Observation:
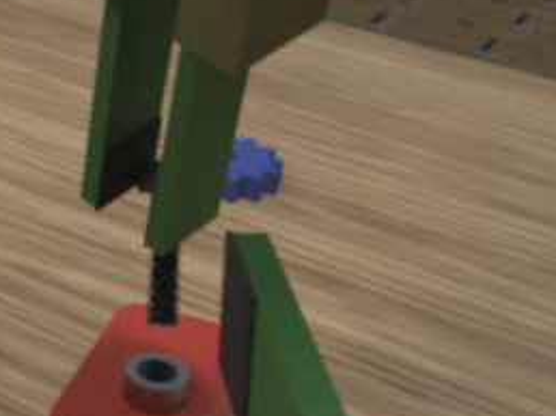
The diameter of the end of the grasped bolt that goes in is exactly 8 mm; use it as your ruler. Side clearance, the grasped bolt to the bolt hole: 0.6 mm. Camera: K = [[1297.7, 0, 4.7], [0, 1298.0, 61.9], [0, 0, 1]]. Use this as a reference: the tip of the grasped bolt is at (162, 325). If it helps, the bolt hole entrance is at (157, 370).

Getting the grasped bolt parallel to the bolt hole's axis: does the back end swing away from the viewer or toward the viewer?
toward
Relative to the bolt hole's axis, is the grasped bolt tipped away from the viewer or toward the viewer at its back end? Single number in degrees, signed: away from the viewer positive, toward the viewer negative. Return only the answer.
27
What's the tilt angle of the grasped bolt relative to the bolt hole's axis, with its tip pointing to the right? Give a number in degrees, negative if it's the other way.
4
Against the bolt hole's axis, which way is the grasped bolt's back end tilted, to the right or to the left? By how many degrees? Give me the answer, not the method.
4 degrees left
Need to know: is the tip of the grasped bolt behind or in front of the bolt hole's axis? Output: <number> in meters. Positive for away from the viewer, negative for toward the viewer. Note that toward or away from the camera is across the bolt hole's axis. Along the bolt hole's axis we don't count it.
-0.0004
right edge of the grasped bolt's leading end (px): (180, 327)
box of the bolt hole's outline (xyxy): [136, 359, 177, 383]
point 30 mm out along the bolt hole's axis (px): (171, 250)
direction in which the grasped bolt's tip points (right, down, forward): [-0.06, 0.99, -0.12]
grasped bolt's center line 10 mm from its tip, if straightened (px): (167, 285)
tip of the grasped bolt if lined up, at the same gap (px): (162, 324)
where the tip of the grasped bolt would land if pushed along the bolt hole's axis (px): (156, 372)
